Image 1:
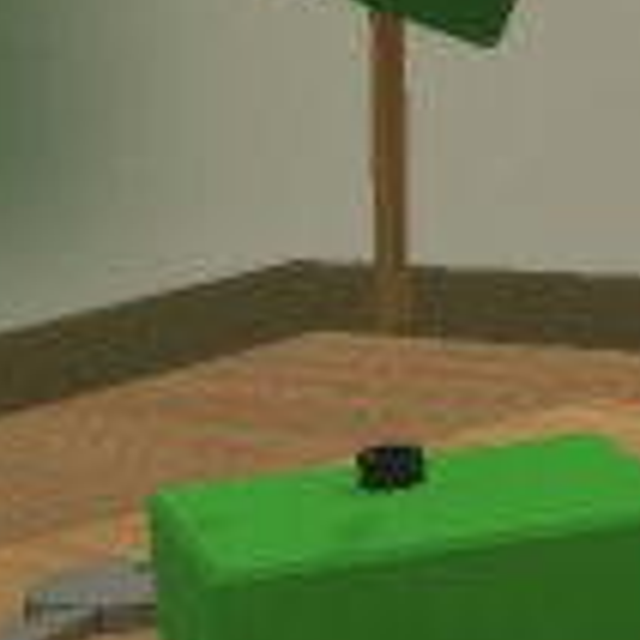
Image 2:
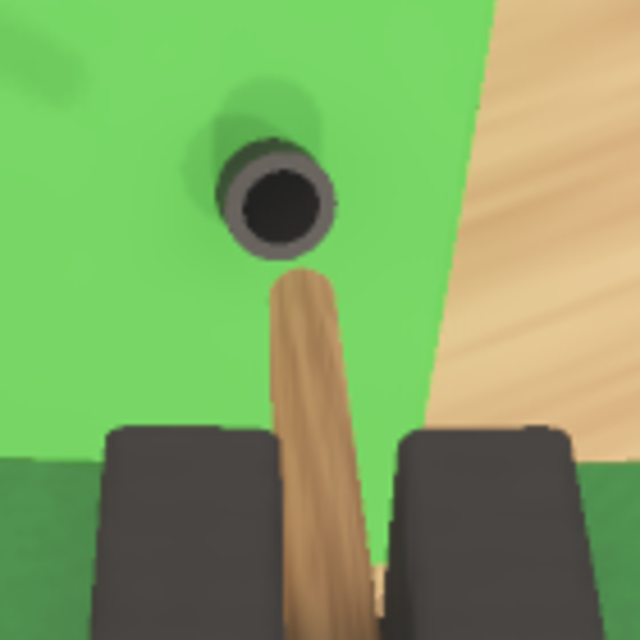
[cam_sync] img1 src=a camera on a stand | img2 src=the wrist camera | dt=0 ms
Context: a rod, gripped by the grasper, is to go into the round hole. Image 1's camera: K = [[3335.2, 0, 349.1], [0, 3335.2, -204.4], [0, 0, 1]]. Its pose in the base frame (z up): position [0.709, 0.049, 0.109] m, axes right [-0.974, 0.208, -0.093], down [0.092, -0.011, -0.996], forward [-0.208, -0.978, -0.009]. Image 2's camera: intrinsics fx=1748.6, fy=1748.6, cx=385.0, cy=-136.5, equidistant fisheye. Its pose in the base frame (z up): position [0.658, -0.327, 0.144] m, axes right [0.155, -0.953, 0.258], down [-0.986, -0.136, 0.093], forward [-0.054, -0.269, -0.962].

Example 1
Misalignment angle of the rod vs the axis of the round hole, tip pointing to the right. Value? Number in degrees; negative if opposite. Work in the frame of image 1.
-4
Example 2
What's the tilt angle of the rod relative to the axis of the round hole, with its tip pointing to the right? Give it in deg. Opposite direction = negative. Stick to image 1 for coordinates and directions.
-4
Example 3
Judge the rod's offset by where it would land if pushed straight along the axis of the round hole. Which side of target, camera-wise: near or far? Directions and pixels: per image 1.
Near.
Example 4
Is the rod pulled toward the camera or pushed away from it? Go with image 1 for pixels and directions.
pulled
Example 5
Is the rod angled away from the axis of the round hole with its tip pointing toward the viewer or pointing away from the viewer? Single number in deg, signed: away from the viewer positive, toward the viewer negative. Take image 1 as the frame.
10
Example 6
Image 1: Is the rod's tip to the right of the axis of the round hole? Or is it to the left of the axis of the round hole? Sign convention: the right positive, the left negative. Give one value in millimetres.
1.8
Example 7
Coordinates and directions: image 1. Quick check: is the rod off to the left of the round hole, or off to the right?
It's off to the right.
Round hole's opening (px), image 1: [389, 450]
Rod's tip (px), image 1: [392, 324]
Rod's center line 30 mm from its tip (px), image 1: [388, 89]
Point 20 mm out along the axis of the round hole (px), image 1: [374, 290]
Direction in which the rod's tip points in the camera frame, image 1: [0.02, 0.98, 0.18]
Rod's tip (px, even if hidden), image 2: [301, 296]
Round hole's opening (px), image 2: [281, 207]
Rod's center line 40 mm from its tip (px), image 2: [326, 608]
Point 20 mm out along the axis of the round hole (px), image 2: [347, 297]
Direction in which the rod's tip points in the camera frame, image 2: [-0.07, -0.10, 0.99]
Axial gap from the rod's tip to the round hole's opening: 15.9 mm
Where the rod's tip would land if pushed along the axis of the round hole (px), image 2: [254, 224]
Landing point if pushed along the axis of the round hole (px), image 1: [404, 451]
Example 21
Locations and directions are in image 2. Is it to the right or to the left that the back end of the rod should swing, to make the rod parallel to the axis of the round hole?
Right
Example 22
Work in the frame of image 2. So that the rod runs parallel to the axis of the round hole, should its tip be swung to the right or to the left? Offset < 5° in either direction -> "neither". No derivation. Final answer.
Left
